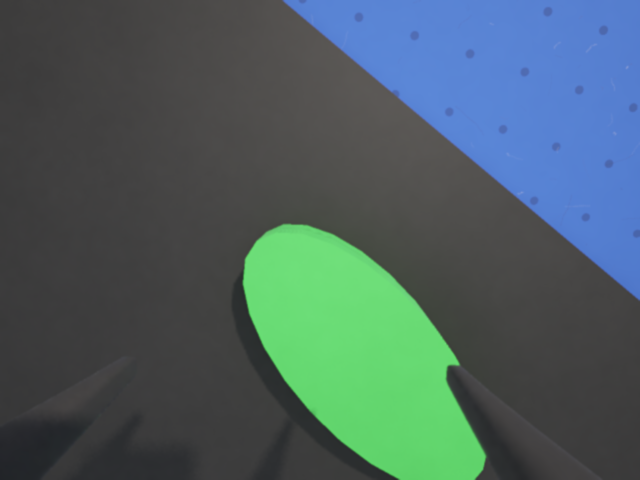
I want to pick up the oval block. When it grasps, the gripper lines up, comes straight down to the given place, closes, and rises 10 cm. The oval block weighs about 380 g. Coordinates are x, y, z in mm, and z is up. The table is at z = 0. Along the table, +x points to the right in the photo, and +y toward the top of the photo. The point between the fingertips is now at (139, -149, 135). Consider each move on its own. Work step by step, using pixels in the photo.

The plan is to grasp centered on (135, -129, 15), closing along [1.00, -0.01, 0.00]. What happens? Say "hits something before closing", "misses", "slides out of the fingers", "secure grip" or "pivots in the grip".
Open fingertips: (228, 231) and (379, 234)
Their height above the table: 15 mm
Way in: clear.
The fingers overlap it by 19 mm from their tips.
They meet a corner or a slope.
That's too steep for friction to hold.
Answer: slides out of the fingers

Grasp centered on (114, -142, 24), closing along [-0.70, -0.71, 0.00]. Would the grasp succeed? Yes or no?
Open fingertips: (213, 311) and (318, 203)
Their height above the table: 24 mm
Way in: clear.
The fingers overlap it by 11 mm from their tips.
They meet a corner or a slope.
That's too steep for friction to hold.
Answer: No

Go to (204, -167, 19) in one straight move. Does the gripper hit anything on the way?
Path of the gripper's tip: (290, 369) to (422, 300)
Height above the table: 135 mm to 19 mm
After 118 mm, a finger hits the oval block at (328, 307).
Answer: Yes
